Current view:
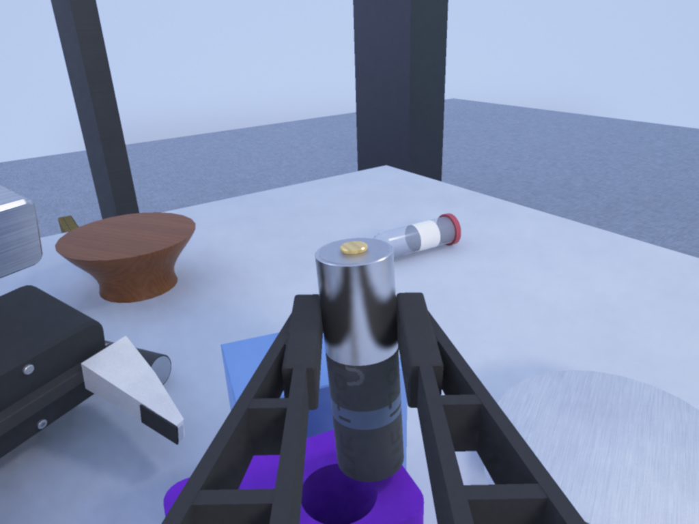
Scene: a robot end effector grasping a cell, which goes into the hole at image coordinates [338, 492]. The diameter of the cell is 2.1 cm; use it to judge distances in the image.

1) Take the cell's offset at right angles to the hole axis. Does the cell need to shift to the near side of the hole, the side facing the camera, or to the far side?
near
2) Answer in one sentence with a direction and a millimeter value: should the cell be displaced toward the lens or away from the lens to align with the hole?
It should be displaced 9.8 mm toward the lens.
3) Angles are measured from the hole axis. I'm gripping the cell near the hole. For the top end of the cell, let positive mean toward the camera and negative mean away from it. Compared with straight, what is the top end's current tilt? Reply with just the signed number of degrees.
-3
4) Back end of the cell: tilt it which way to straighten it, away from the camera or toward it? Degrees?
Toward the camera, 3°
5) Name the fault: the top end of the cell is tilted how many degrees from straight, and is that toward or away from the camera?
3 degrees away from the camera
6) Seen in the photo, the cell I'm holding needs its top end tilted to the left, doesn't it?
No
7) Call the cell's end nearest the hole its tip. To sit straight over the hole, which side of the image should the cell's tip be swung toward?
Left
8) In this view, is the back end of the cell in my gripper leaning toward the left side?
Yes
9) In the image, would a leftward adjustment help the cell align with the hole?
Yes
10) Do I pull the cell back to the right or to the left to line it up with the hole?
left
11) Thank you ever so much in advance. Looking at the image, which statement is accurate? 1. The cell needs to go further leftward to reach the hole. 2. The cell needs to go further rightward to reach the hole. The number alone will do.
1
